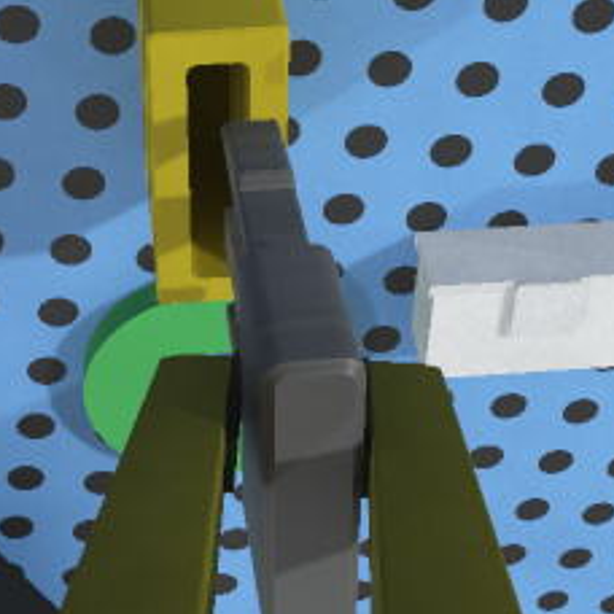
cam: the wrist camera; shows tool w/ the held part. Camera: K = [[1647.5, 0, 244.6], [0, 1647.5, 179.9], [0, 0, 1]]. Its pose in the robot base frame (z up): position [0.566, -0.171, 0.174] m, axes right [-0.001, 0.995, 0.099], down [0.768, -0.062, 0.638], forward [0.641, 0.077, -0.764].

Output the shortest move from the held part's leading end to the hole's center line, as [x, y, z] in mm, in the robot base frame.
[-2.0, -3.0, 0.0]
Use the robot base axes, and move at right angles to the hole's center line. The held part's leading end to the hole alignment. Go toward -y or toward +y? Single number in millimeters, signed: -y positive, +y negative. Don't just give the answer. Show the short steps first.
Move to the right ≈ -2.8 mm, along [-0.11, 0.99, 0.00]
Move further from the camera ≈ -2.3 mm, along [0.99, 0.11, 0.00]
y: -2.8 × 0.99 + -2.3 × 0.11 = -3.0 mm
Answer: 3.0
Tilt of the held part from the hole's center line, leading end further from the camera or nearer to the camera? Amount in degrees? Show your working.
Leading end at (251, 225)
30 mm back along its center line: (289, 402)
If it were straight, that would be at (282, 425)
The difference has a component of 20.5 px nearer to the camera
At about 6.84 px/mm, that's 20.5 / 6.84 = 3.0 mm
Its back end leans asin(3.0 / 30) = 6° that way, so its leading end points further from the camera
Answer: 6° further
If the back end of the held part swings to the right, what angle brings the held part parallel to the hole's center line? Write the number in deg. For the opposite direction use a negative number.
-2
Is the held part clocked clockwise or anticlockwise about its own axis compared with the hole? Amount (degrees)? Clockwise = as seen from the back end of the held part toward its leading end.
0°
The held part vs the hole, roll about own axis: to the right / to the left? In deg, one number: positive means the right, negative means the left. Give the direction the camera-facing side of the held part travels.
0
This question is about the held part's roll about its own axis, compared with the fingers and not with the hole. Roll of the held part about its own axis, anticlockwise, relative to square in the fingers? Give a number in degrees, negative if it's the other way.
1
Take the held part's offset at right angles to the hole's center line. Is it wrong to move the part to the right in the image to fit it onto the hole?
Yes
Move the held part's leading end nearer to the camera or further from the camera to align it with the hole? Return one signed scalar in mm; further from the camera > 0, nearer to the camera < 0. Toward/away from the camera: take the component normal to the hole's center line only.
-2.3
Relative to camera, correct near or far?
Near
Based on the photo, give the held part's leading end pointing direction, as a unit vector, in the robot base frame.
[0.10, -0.02, -0.99]
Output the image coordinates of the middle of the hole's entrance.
(219, 176)
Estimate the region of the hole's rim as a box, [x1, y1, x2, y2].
[185, 61, 250, 279]
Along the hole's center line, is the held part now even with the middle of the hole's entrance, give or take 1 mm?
No
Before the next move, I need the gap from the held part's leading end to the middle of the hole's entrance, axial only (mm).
6.5
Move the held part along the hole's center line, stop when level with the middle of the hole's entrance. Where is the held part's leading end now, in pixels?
(245, 187)
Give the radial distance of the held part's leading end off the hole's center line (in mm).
3.6
